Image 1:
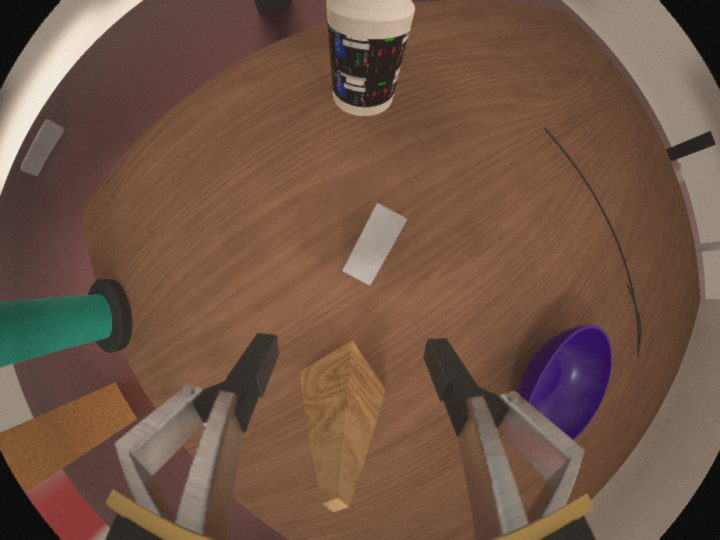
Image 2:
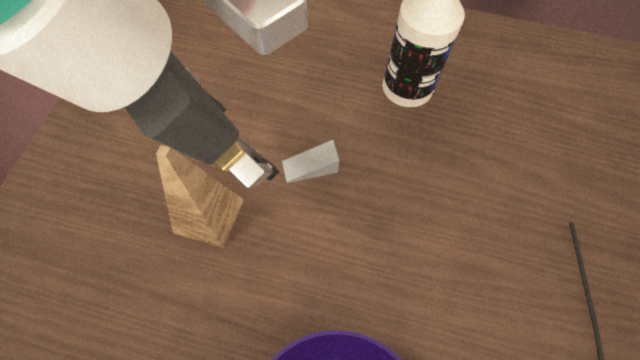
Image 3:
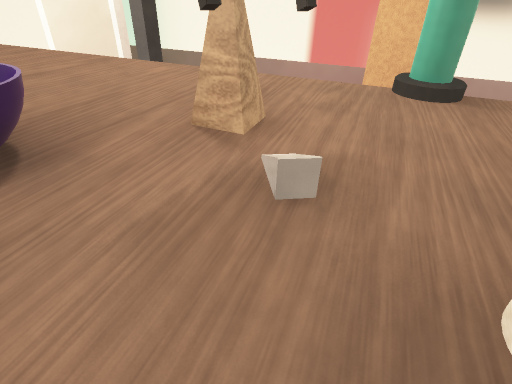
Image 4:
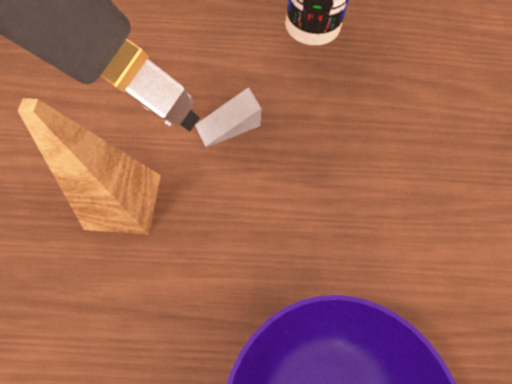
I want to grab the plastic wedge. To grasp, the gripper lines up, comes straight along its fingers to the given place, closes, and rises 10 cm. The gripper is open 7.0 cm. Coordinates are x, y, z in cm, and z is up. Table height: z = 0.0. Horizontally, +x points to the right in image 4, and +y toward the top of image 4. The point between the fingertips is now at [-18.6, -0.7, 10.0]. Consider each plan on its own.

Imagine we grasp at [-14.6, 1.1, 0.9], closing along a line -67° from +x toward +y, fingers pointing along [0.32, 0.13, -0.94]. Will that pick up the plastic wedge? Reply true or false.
false

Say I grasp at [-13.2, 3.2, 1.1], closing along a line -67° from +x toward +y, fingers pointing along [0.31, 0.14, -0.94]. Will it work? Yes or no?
Yes

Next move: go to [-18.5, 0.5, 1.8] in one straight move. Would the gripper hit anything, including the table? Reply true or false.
false

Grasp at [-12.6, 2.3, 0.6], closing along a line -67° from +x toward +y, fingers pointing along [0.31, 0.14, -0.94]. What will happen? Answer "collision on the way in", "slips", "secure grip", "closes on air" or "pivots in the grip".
secure grip

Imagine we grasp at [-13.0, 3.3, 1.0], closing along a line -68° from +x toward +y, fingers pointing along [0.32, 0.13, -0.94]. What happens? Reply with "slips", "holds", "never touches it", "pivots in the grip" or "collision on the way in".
holds

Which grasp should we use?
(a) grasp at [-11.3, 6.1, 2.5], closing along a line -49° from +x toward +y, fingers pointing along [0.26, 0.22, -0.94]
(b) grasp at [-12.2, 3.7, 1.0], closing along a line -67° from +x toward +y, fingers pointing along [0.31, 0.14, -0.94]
(b)
